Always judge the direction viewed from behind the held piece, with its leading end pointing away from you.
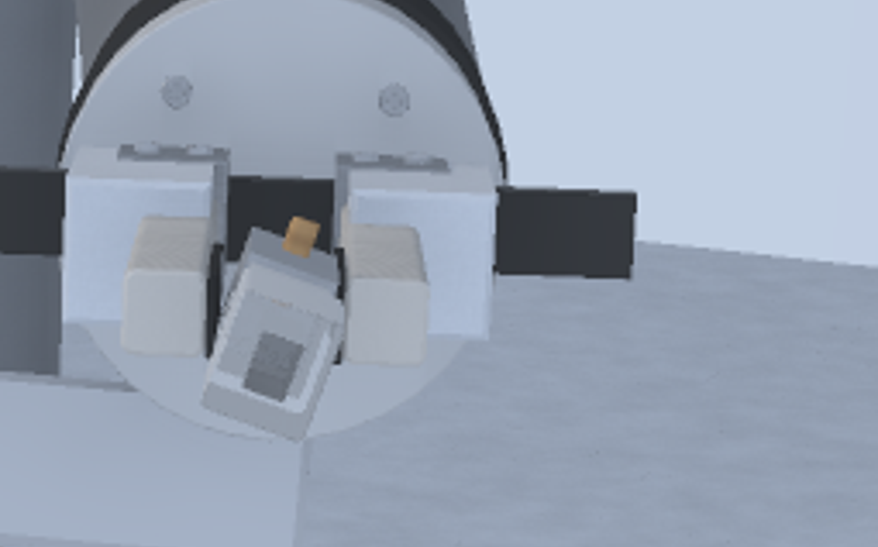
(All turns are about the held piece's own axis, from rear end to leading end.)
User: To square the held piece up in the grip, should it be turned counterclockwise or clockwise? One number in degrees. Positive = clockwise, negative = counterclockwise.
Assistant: +18
